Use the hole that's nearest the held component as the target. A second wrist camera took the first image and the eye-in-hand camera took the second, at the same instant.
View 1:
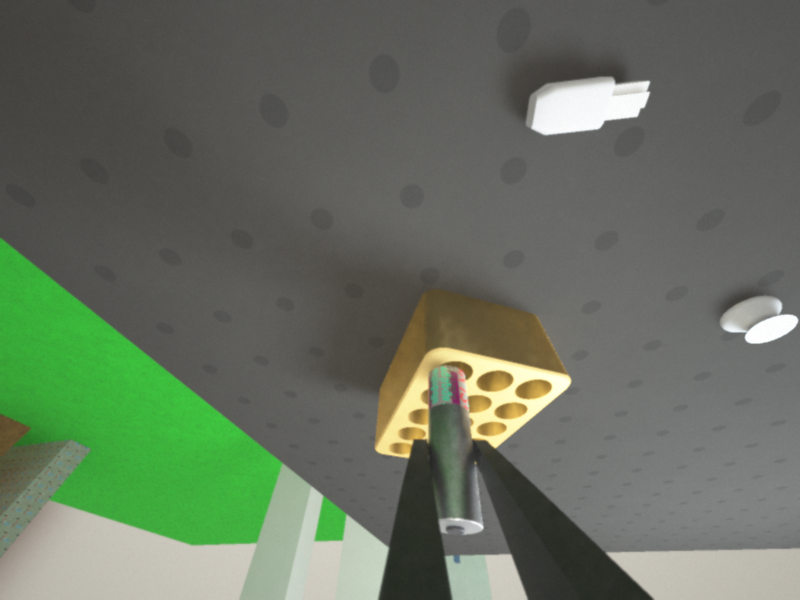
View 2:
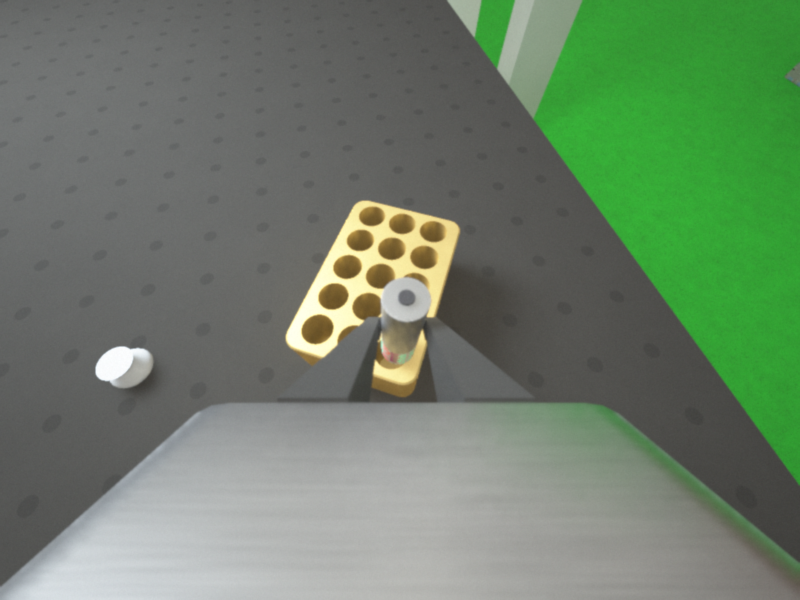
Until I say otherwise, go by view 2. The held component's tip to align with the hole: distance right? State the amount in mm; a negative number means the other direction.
-4.5

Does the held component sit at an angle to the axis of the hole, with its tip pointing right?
No

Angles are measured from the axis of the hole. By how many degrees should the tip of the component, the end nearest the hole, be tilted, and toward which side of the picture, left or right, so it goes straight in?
3° to the right

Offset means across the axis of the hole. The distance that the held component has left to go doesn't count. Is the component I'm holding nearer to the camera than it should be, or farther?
It's farther than it should be.

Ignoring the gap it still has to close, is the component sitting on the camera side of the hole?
No
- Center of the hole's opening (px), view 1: (454, 373)
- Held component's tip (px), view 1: (446, 376)
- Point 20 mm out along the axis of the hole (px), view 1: (458, 404)
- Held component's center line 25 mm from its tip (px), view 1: (448, 417)
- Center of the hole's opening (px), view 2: (391, 352)
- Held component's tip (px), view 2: (398, 348)
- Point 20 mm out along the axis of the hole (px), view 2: (390, 342)
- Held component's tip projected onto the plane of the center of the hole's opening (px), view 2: (398, 348)
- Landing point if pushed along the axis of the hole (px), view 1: (446, 375)
